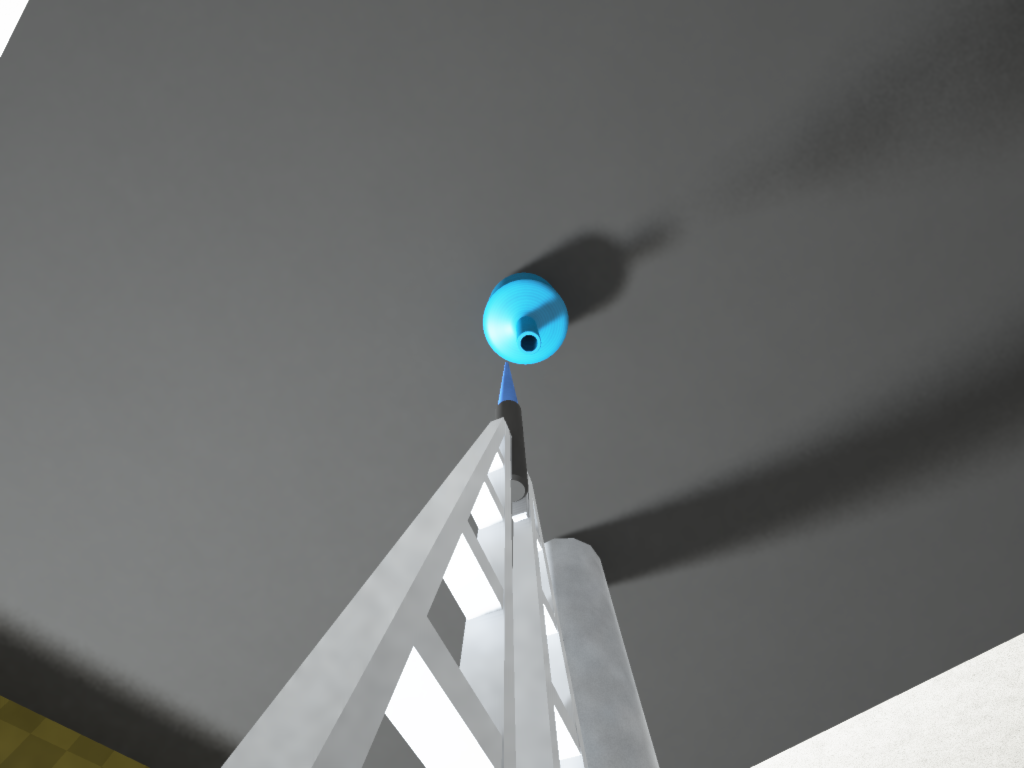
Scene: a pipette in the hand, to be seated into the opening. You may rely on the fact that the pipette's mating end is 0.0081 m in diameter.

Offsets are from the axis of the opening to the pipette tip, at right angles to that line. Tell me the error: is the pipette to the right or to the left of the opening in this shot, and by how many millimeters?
To the left, 11.8 millimeters

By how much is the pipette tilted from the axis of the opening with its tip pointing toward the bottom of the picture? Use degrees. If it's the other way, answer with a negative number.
-5

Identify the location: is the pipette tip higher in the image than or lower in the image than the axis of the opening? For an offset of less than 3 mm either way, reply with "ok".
ok

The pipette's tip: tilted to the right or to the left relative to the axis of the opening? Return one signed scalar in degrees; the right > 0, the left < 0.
-1

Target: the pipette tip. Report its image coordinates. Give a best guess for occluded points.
(506, 363)

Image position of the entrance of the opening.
(529, 343)

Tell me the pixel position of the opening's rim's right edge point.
(537, 343)

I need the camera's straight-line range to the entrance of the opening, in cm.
22.0 cm

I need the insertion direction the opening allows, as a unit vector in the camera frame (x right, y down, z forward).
[0.00, -0.34, 0.94]

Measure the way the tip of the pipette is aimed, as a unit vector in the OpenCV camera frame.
[-0.02, -0.42, 0.91]

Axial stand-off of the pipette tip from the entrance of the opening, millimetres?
Can't tell exactly from nearly end-on: about 28 to 51 mm. A side view would settle it.

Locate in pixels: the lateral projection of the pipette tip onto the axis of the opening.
(532, 362)

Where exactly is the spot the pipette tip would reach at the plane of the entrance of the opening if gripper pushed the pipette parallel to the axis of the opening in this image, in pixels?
(507, 344)

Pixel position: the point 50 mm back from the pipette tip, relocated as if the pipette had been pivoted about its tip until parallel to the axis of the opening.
(504, 405)

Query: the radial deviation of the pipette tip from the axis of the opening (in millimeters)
11.8 mm
